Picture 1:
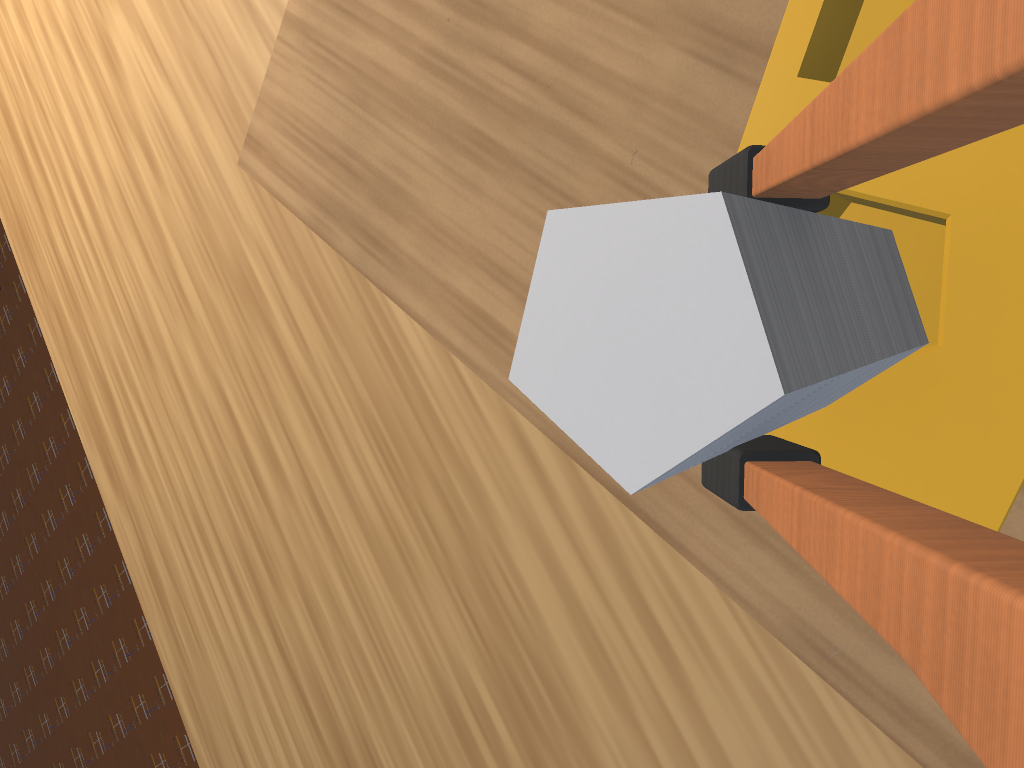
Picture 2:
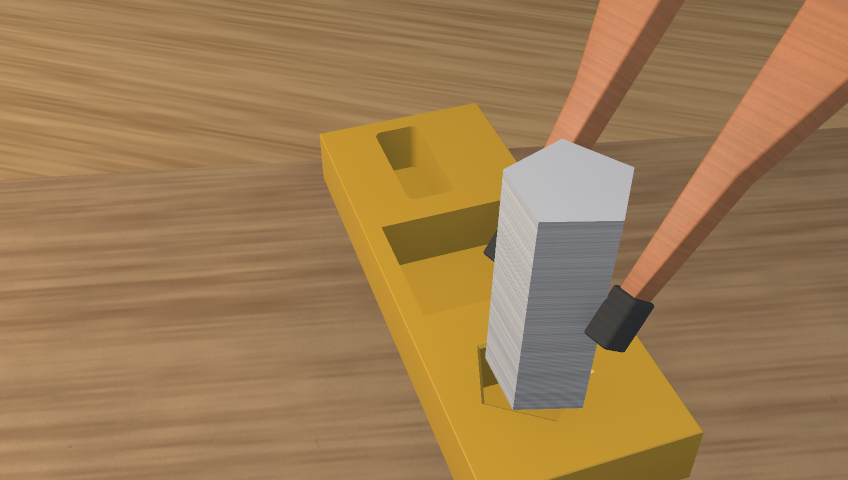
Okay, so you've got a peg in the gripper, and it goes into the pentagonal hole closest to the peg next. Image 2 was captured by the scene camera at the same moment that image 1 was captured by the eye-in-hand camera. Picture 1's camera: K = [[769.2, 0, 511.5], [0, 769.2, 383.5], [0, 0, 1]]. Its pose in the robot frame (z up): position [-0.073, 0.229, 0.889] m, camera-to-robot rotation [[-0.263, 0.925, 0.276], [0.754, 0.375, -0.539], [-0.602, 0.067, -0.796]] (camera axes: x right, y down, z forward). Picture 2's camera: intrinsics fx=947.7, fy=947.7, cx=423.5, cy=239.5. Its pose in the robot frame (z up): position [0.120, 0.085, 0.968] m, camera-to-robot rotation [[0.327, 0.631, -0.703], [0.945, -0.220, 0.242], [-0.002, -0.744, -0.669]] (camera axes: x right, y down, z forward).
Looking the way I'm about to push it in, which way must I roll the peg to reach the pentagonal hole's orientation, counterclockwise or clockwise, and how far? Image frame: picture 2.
Clockwise, 19°.

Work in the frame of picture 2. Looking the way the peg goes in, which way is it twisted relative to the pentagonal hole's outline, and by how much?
Counterclockwise, 19°

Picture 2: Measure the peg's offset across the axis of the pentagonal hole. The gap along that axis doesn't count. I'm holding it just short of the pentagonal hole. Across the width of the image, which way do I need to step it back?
To the left.

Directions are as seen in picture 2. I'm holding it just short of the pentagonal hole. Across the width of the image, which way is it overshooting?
To the right.

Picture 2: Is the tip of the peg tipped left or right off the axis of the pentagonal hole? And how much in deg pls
left, 1 deg

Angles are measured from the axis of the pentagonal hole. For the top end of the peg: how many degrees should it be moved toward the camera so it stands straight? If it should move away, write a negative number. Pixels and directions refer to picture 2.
-2°

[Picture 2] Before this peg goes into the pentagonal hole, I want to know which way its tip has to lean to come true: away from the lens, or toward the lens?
Toward the lens

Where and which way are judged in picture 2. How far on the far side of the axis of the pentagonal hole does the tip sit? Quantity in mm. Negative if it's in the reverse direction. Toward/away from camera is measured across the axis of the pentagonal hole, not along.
-6

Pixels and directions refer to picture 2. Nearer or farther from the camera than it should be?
nearer
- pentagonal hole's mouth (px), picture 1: (850, 282)
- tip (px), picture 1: (828, 312)
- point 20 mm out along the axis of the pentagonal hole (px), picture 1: (823, 278)
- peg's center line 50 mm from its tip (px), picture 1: (732, 323)
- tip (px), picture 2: (541, 370)
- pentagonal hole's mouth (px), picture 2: (531, 372)
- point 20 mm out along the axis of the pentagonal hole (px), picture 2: (535, 333)
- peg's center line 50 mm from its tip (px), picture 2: (558, 264)
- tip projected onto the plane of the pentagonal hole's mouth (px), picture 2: (539, 386)
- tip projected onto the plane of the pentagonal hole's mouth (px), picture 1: (839, 312)
